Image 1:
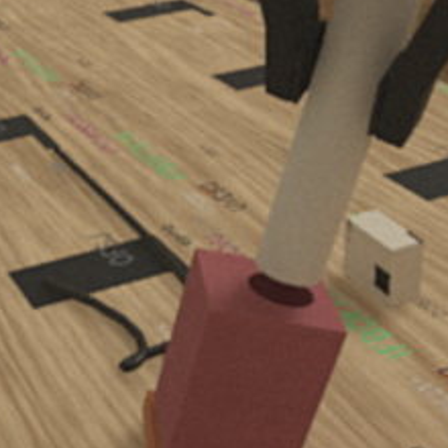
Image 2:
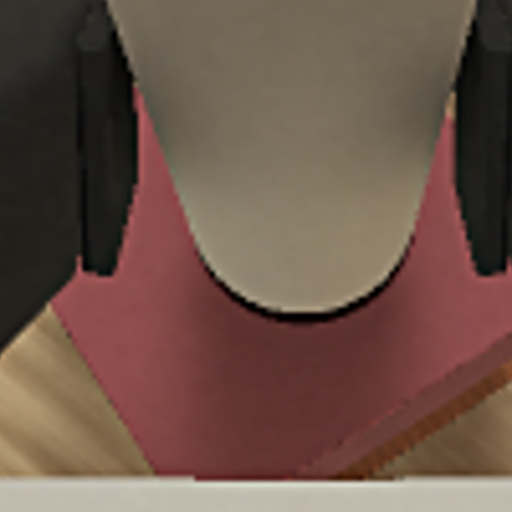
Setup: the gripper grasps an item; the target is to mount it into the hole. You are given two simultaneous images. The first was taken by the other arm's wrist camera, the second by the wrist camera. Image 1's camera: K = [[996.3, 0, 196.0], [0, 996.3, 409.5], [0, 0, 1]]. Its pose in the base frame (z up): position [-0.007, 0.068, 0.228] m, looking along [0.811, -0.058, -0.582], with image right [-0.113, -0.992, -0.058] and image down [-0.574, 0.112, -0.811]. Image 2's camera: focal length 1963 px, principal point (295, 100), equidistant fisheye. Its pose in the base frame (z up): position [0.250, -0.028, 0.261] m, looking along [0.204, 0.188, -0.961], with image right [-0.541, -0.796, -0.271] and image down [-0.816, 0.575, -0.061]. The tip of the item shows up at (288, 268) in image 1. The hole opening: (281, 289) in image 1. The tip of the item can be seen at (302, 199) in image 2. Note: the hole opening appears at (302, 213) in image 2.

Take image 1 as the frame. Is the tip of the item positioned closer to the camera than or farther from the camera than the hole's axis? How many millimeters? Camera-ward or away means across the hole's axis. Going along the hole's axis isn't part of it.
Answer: 0.0 mm
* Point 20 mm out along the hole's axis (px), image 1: (299, 235)
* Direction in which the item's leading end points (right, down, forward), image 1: [-0.25, 0.81, 0.54]
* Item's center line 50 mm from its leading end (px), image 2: (297, 75)
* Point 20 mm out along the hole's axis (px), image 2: (301, 174)
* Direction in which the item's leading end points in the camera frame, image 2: [0.01, 0.23, 0.97]
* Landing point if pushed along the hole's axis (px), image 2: (302, 213)
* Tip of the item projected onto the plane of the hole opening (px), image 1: (281, 289)
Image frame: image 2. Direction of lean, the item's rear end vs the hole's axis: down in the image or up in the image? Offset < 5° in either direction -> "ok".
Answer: ok
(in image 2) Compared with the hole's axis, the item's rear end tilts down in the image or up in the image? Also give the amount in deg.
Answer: Down, 0.1°
